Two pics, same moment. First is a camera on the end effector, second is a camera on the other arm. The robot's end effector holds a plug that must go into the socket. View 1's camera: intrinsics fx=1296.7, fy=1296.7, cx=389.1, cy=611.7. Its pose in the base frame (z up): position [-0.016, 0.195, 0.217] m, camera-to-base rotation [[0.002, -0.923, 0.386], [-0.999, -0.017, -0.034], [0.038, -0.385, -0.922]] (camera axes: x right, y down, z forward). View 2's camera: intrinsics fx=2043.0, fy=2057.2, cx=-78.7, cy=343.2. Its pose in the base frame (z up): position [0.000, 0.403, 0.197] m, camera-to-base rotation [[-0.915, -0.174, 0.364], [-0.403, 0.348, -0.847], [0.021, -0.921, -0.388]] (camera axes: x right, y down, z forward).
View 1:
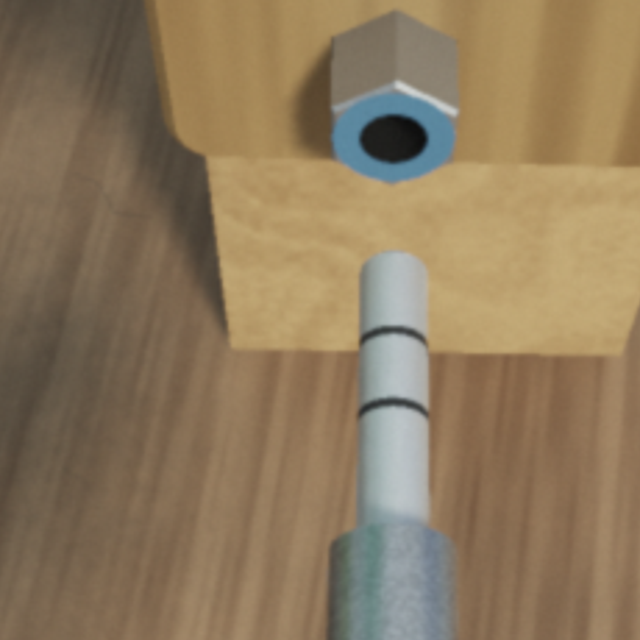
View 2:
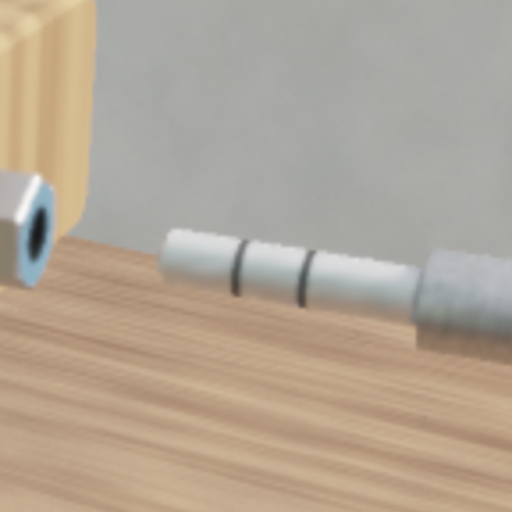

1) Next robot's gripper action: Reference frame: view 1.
It's lined up and straight, so push it straight in.
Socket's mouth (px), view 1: [393, 139]
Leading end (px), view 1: [393, 265]
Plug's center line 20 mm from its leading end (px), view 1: [392, 450]
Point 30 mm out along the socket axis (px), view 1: [395, 399]
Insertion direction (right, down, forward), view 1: [0.00, -0.92, 0.39]
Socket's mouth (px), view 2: [37, 234]
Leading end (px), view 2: [162, 255]
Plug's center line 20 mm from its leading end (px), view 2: [335, 284]
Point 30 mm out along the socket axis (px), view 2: [290, 275]
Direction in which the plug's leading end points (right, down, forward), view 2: [-0.91, -0.17, 0.37]
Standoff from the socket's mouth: 15 mm
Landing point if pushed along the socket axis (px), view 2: [36, 234]
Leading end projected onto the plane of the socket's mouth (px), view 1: [392, 139]
